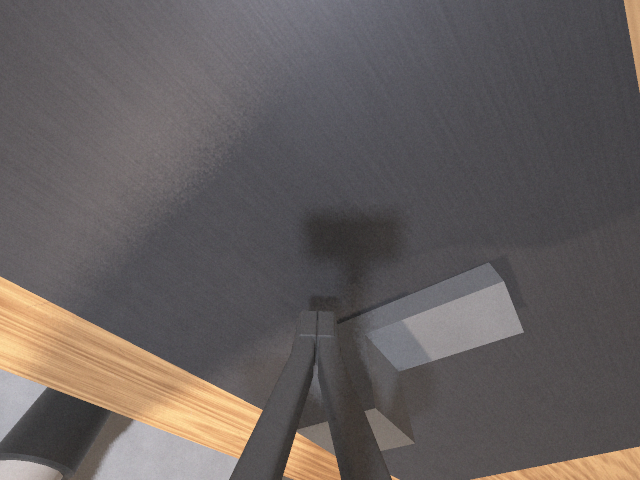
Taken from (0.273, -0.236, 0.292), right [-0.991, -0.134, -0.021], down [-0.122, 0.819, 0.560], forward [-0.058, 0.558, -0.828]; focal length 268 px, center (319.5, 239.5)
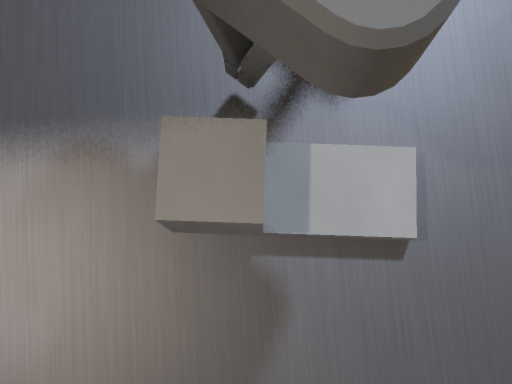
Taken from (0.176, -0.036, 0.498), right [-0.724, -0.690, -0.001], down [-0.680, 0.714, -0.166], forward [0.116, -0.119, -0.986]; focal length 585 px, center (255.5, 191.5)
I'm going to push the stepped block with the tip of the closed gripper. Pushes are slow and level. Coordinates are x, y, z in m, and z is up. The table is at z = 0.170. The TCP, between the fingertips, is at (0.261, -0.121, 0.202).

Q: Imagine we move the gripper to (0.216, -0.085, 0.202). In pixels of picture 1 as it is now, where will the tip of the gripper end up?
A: (382, 371)

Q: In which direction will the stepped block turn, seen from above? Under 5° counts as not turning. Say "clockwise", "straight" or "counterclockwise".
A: clockwise
